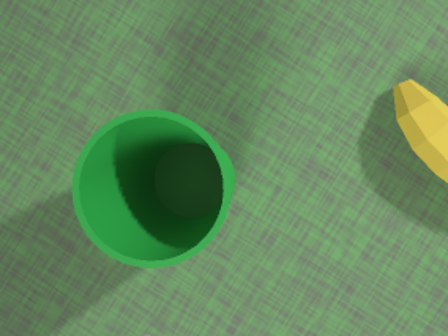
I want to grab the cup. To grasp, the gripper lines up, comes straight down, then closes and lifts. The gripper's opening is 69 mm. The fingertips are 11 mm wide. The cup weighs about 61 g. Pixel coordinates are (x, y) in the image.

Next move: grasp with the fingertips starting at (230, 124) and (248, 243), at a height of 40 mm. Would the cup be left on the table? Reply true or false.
true
